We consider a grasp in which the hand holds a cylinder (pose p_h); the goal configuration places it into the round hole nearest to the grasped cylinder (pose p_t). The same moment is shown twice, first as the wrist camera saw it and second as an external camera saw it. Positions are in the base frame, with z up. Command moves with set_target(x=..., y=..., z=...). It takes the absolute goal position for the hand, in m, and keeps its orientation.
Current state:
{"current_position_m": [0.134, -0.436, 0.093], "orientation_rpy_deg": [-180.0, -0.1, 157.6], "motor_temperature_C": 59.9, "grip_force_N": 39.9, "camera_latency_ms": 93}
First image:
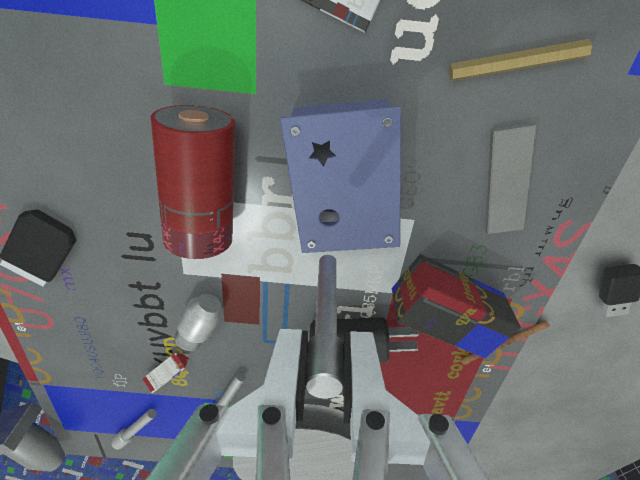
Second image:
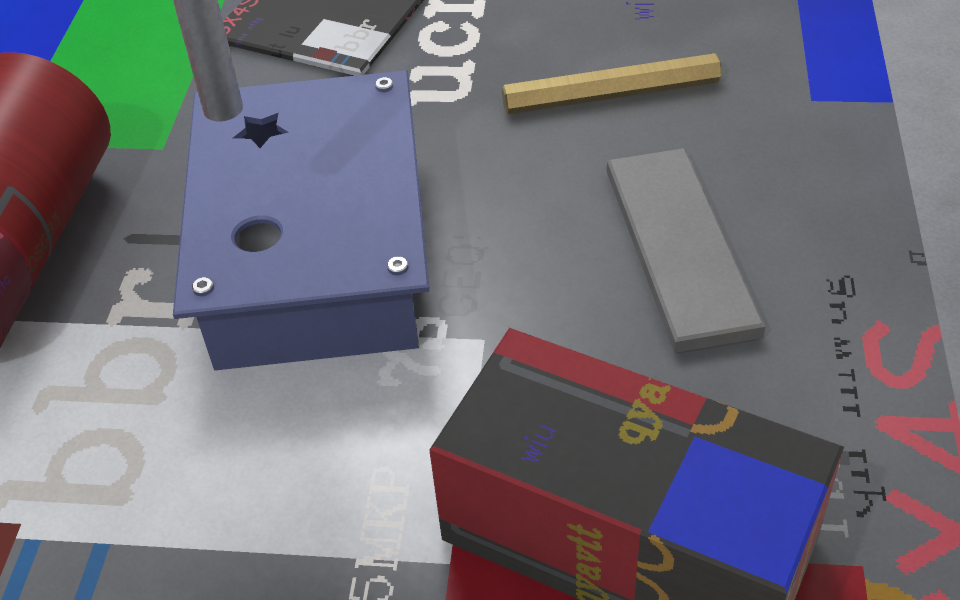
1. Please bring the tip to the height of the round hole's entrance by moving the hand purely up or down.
set_target(x=0.134, y=-0.436, z=0.061)
